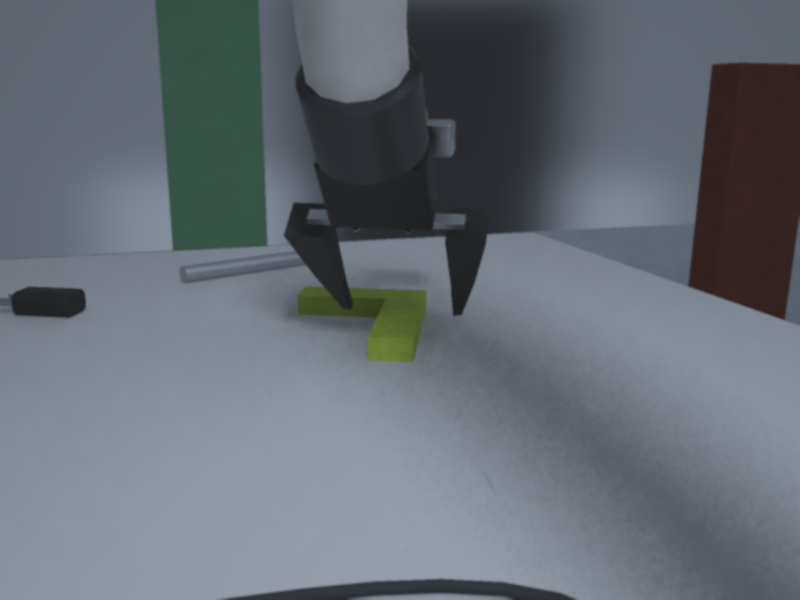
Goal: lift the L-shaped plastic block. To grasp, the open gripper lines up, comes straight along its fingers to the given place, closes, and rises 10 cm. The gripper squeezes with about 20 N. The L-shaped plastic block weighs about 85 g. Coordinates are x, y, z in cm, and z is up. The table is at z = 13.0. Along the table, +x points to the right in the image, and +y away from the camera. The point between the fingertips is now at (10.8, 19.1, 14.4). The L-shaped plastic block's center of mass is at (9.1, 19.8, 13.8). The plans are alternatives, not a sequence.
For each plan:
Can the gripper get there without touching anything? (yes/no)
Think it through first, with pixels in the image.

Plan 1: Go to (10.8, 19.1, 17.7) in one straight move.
Path of the gripper's tip: (402, 309) to (402, 265)
Height above the table: 1.4 cm to 4.7 cm
Nothing is in the way.
Answer: yes

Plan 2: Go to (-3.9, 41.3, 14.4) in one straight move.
Path of the gripper's tip: (402, 309) to (258, 250)
Height above the table: 1.4 cm to 1.4 cm
After 2.4 cm, a finger hits the L-shaped plastic block at (331, 296).
Answer: no
